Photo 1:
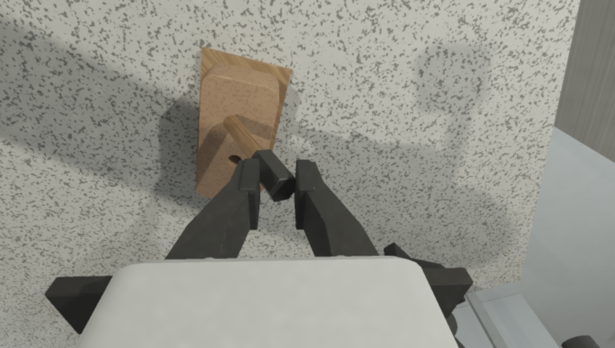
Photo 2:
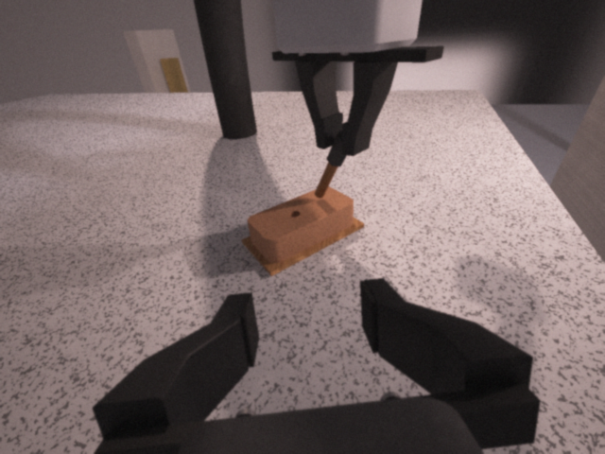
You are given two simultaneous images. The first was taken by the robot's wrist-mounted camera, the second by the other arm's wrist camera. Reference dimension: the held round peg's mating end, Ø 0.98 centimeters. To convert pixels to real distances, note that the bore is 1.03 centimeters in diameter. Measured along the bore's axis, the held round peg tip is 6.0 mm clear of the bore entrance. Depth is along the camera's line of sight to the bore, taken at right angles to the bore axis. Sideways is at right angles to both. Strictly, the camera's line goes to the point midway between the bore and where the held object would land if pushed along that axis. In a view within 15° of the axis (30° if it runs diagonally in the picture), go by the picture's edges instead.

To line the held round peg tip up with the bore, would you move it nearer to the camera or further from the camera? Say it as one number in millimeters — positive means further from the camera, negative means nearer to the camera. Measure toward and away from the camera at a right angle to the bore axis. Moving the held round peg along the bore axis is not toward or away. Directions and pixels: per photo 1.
+32.3
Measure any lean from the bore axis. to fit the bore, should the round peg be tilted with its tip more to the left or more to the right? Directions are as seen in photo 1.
right
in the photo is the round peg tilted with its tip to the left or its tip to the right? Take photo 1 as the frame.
left
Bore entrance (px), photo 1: (234, 161)
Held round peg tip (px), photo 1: (230, 122)
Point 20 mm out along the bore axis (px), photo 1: (230, 178)
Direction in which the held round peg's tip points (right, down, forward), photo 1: [-0.53, -0.56, 0.63]
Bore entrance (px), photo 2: (294, 214)
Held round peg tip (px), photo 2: (319, 194)
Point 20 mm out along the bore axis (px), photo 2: (292, 194)
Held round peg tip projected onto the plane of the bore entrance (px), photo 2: (319, 199)
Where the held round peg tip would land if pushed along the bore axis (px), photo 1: (231, 118)
